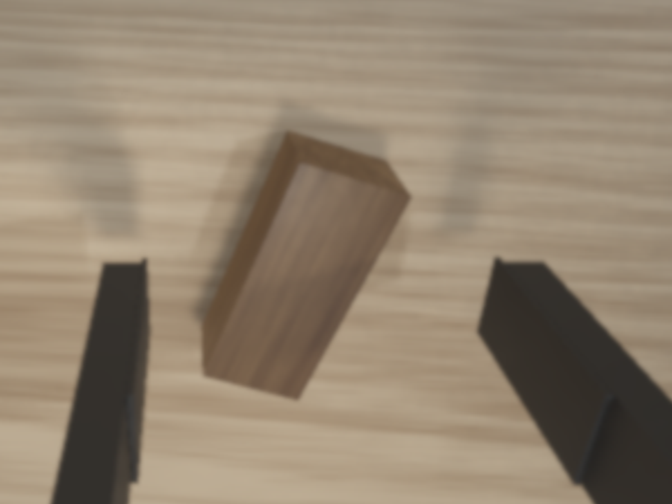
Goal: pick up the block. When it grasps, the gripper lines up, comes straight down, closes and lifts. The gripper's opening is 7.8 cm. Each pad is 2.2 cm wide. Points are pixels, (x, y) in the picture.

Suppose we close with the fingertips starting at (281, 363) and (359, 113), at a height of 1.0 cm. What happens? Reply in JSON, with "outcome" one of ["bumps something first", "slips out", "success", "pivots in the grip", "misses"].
{"outcome": "bumps something first"}
